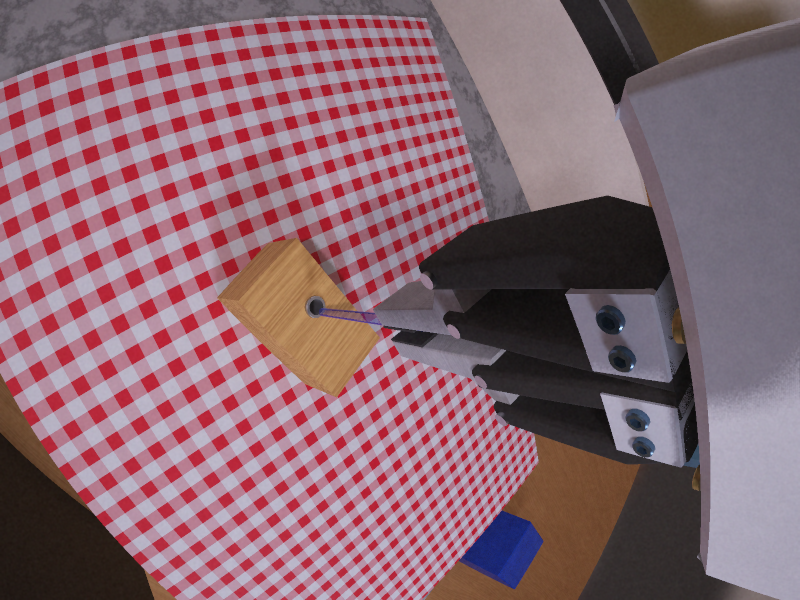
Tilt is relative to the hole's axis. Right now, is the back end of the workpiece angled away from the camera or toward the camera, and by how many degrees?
Toward the camera, 13 degrees
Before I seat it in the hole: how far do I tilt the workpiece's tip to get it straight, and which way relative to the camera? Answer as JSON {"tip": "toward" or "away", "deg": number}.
{"tip": "toward", "deg": 13}
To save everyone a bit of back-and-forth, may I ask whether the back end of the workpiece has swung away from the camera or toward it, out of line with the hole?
Toward
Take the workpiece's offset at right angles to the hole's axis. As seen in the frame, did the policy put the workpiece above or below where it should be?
Below
